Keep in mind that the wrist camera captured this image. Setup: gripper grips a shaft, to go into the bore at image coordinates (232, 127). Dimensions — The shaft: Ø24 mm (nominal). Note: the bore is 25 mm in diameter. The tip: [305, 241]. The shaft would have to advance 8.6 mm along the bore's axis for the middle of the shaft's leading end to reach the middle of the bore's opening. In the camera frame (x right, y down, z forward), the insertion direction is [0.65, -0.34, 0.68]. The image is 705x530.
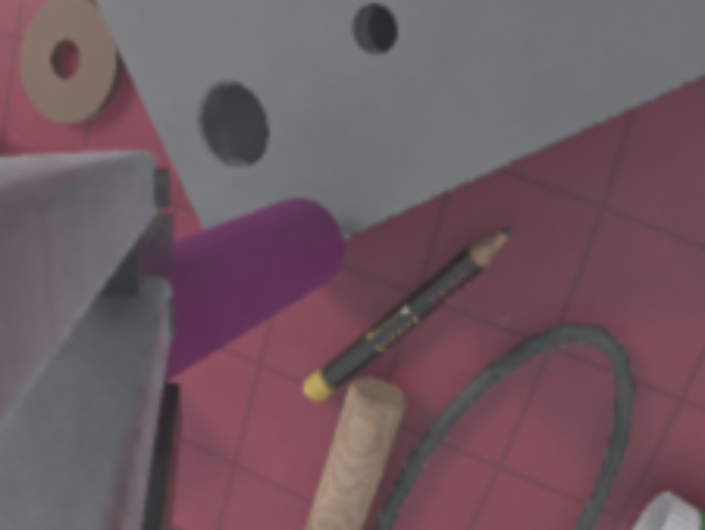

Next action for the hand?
Tilt the shaft's tail end 9° away from the camera, pivoting on its tip. Move the shaft 35.6 mm up in the image and 18.7 mm away from the camera. Then slide it straight in.
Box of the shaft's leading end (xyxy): [272, 203, 340, 278]
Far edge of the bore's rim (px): [203, 140]
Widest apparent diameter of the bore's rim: 88 px
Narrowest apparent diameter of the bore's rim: 64 px
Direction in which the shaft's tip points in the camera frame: [0.54, -0.29, 0.79]
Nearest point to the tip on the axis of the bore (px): [211, 132]
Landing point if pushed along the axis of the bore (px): [324, 232]
